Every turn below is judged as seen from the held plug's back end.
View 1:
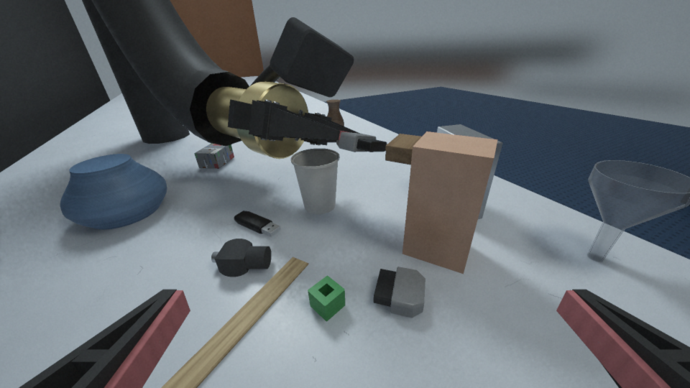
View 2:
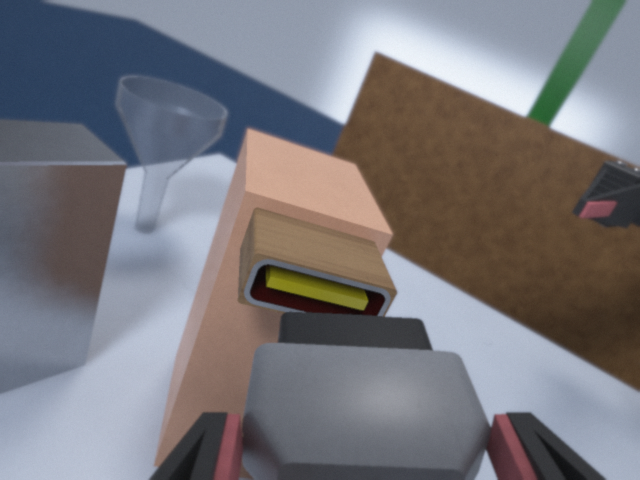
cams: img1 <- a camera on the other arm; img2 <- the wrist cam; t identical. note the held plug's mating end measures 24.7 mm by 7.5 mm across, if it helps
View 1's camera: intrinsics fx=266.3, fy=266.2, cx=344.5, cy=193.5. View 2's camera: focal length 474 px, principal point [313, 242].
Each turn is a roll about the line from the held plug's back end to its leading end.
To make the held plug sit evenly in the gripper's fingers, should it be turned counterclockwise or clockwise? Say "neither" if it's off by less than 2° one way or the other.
Counterclockwise
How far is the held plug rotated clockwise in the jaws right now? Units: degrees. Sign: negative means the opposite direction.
3.4
